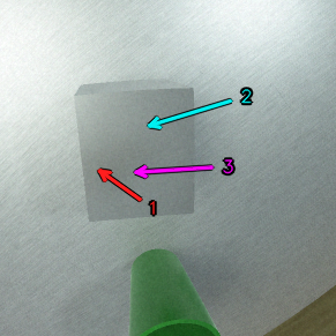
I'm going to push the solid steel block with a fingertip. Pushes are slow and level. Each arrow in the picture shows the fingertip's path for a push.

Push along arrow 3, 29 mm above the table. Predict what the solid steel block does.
It slides, and turns clockwise by about 40° (seen from above).
